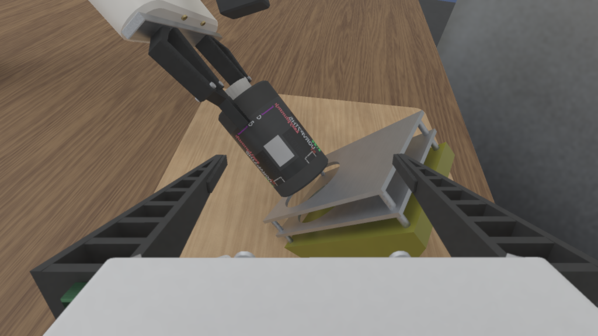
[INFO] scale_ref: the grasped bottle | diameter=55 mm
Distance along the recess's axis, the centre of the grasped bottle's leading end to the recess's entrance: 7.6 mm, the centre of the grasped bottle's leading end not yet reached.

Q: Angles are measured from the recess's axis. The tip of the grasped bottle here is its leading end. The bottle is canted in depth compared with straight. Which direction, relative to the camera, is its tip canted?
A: Toward the camera

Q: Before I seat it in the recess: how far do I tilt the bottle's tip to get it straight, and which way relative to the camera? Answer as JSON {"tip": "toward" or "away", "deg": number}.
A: {"tip": "away", "deg": 4}

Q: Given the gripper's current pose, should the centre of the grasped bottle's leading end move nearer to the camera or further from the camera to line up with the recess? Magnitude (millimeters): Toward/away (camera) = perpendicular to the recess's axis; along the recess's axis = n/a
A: Hard to tell from this view: probably between 11 mm nearer and 3 mm further. I'd look again from closer, or from another side.

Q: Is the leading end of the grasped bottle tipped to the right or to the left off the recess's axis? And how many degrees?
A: Left, 1 deg

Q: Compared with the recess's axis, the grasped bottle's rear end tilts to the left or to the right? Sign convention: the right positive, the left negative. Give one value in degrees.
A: 1

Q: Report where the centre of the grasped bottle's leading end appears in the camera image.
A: (305, 178)

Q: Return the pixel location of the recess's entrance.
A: (311, 183)

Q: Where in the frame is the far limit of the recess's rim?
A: (306, 177)

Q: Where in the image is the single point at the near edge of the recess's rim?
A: (318, 191)

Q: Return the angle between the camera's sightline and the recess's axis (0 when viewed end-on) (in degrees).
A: 74 deg

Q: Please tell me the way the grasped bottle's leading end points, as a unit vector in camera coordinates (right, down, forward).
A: [0.61, 0.77, 0.15]

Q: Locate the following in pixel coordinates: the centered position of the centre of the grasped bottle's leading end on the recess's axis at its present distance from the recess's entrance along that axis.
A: (306, 177)

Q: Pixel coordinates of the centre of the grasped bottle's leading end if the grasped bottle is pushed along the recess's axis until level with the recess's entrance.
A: (310, 185)
